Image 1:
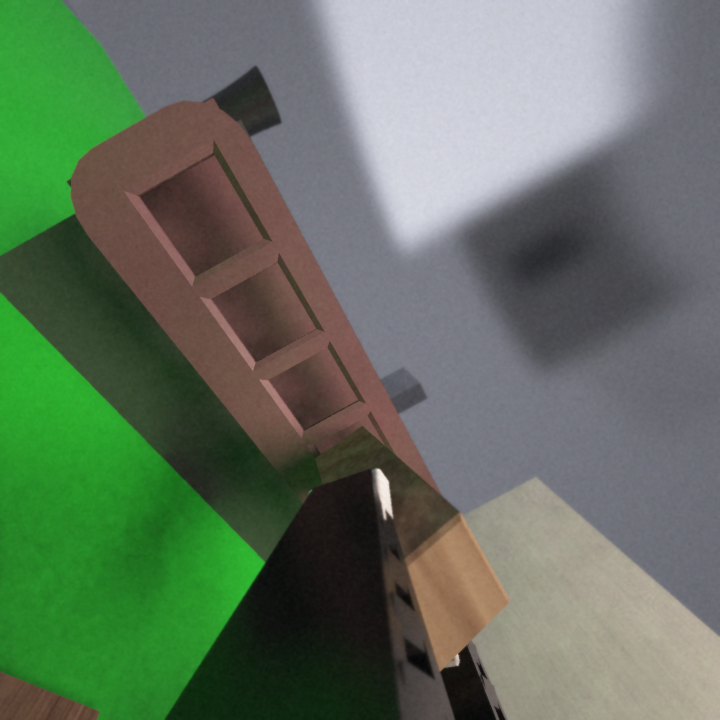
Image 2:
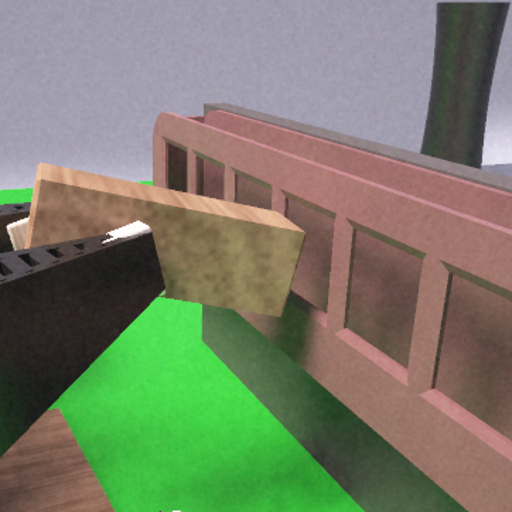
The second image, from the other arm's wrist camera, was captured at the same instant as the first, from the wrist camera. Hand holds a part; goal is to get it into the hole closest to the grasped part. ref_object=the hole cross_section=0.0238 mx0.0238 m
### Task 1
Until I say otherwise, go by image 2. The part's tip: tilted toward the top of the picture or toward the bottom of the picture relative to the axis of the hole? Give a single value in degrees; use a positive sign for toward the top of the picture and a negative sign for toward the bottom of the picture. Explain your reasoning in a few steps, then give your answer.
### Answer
Tip at (281, 263)
50 mm back along its center line: (78, 225)
If it were straight, that would be at (81, 287)
The difference has a component of 63.4 px toward the top of the picture
At about 4.49 px/mm, that's 63.4 / 4.49 = 14.1 mm
Its tail end leans asin(14.1 / 50) = 16° that way, so its tip points toward the bottom of the picture
=> -16
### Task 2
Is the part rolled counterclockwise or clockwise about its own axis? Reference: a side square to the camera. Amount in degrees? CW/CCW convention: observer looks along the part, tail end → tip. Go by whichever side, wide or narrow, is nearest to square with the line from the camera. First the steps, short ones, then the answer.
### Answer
Across its tip, its midline runs from (271, 299) to (292, 225)
Square to the camera, that would run from (274, 301) to (289, 224)
So it's rolled about 13° clockwise
=> Clockwise, 13°
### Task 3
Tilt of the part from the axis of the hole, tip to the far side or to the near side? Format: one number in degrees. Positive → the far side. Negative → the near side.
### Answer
-5
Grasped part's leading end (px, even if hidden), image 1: (352, 463)
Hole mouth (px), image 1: (355, 454)
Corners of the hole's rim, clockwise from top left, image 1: (313, 446), (368, 417), (393, 461), (343, 488)
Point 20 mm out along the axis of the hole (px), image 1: (363, 491)
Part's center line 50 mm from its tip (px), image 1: (412, 556)
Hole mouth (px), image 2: (301, 255)
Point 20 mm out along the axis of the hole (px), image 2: (227, 264)
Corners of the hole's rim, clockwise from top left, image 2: (281, 197), (331, 220), (323, 317), (277, 285)
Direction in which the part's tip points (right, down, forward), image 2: [0.95, 0.15, 0.27]
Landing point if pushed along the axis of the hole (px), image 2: (300, 260)
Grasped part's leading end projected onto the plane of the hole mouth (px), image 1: (351, 455)
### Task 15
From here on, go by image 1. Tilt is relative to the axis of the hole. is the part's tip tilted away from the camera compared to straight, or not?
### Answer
yes
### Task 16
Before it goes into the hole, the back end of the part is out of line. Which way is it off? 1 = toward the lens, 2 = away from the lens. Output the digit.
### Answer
1
